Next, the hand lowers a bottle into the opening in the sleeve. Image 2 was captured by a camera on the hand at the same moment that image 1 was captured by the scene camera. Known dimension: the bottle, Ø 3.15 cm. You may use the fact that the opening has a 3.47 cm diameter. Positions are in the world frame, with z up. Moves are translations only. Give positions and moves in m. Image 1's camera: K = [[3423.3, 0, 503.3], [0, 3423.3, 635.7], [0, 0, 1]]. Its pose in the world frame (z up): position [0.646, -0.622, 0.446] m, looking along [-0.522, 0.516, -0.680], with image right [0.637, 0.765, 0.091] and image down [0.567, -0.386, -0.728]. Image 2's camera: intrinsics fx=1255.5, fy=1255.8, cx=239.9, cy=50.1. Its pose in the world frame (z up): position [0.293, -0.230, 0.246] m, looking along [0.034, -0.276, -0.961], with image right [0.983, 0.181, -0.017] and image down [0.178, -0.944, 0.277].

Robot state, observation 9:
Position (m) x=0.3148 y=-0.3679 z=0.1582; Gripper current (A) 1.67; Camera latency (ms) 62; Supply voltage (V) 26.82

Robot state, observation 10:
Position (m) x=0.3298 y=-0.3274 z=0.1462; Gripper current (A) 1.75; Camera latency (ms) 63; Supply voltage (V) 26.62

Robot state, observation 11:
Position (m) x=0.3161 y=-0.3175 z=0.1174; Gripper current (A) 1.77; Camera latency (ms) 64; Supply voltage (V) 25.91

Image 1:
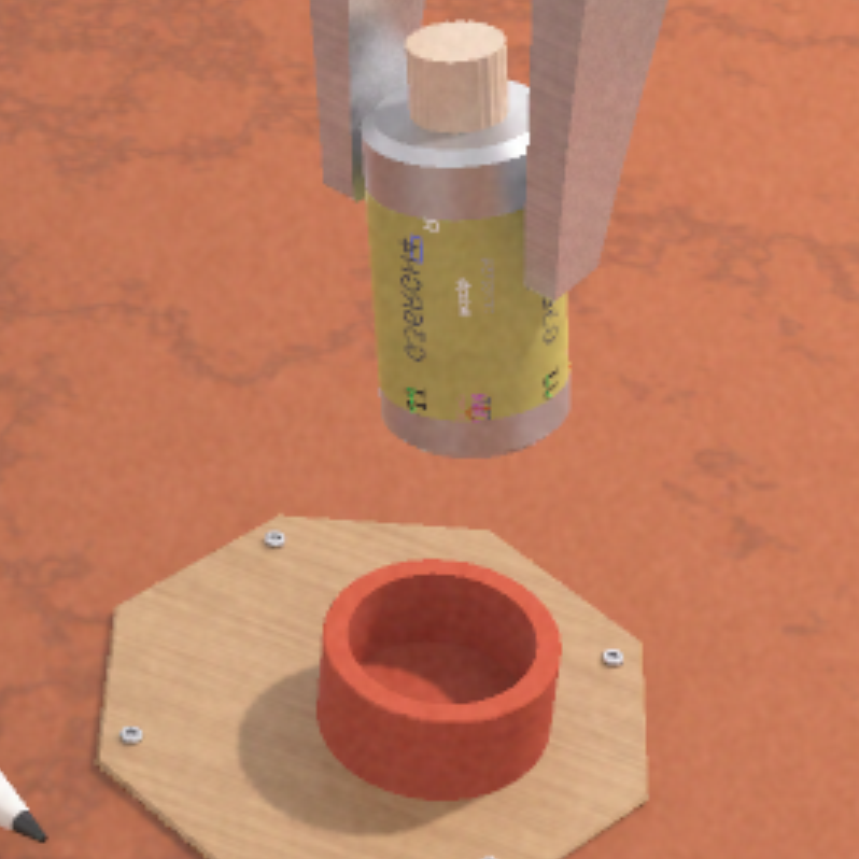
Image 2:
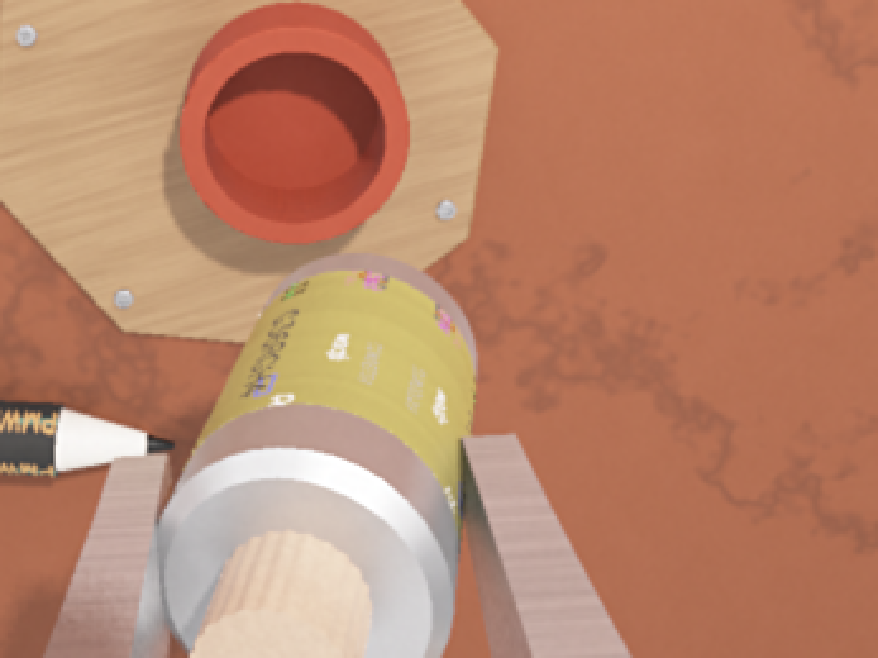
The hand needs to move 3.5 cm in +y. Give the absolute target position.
x=0.3161 y=-0.2825 z=0.1174

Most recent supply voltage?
25.91 V

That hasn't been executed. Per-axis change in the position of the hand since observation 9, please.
x=0.0013 y=0.0504 z=-0.0408
